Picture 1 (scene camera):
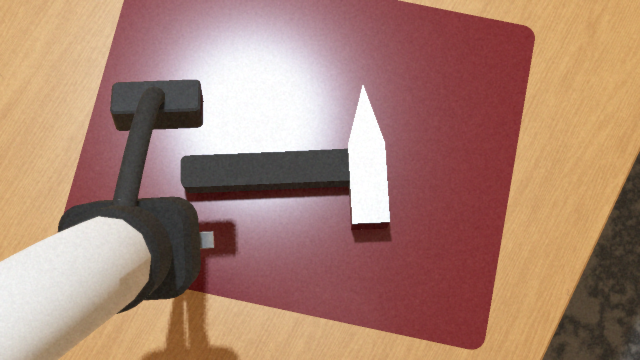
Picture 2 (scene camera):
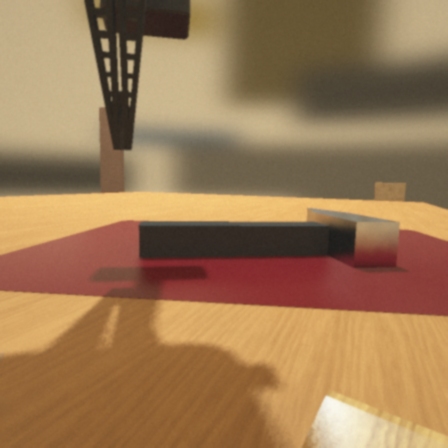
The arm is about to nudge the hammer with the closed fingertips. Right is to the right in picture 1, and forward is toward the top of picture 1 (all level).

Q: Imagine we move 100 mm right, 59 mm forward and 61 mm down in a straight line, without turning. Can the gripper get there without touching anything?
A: No
